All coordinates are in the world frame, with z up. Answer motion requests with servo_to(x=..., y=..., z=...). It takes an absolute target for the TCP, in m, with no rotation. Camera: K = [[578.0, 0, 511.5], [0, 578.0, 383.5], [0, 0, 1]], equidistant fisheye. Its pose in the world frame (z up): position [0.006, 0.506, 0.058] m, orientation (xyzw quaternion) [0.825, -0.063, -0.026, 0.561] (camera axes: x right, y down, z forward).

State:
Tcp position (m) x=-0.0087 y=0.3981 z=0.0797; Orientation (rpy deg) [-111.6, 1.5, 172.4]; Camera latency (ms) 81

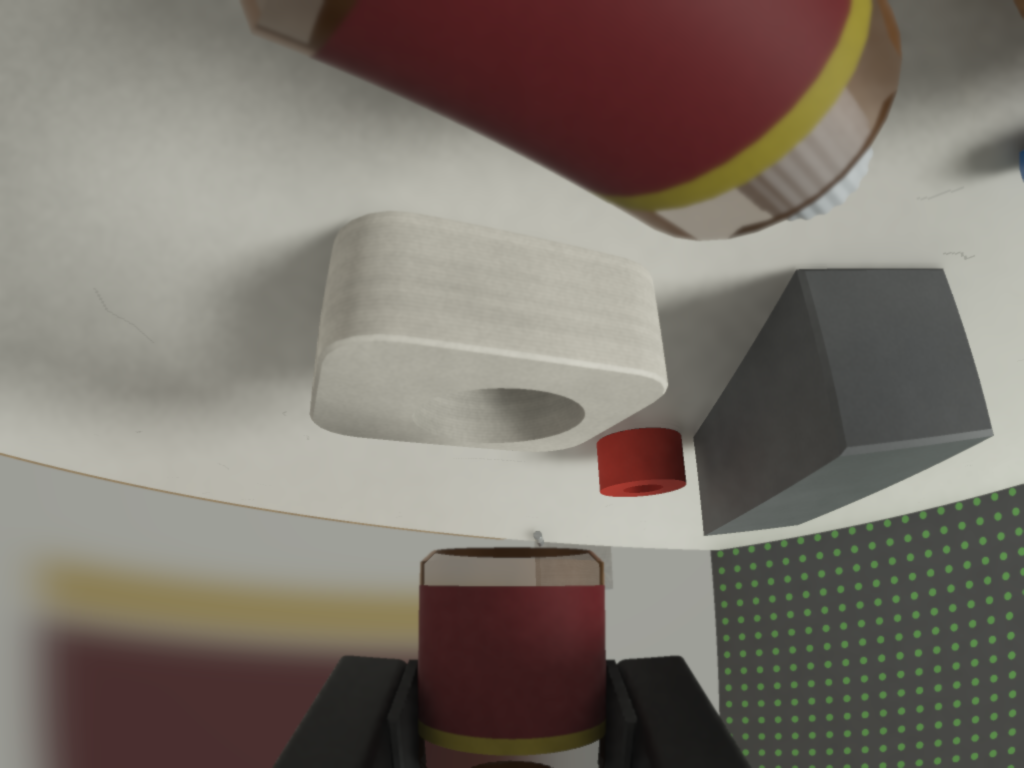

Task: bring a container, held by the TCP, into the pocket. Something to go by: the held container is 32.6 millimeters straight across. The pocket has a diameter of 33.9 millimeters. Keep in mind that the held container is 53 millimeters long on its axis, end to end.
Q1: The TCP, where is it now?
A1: x=-0.0087 y=0.3981 z=0.0797
